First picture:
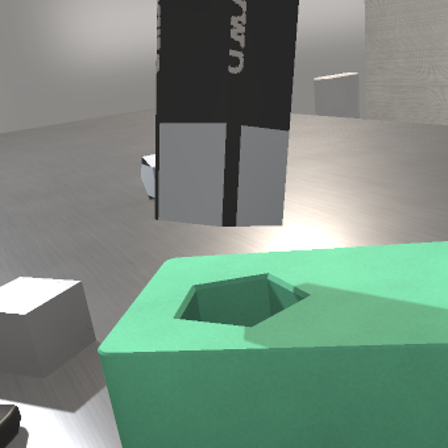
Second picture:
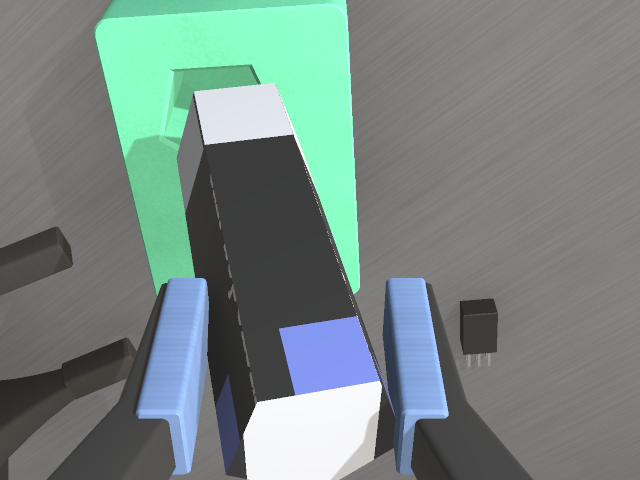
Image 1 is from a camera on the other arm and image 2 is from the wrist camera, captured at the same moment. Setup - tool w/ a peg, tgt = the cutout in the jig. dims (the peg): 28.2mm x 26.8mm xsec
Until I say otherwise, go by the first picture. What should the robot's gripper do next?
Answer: Tilt the peg's back end 10.1 deg left and 10.3 deg toward the camera, pivoting on its tip. Twist it 3.9 deg counterclockwise, as seen from its back end. Shift the peg 3 mm right and 7 mm toward the camera. Then push it straight in.
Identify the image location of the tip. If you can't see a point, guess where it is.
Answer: [218, 220]
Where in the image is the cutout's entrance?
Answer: [239, 298]
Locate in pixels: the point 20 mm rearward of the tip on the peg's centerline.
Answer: [222, 127]
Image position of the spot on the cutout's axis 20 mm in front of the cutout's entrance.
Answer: [228, 211]
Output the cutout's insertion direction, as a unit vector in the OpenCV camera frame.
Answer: [0.11, 0.88, 0.46]
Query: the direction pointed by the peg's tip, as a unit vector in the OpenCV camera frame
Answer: [-0.05, 0.95, 0.29]
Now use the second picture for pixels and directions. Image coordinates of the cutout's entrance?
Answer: [218, 118]
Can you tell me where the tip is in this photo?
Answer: [237, 133]
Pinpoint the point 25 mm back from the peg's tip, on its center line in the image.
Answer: [256, 203]
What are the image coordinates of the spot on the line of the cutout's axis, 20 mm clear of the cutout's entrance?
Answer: [209, 159]
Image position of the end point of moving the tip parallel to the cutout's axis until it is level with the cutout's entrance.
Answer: [243, 101]
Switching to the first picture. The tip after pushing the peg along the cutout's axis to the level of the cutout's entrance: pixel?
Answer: [226, 288]
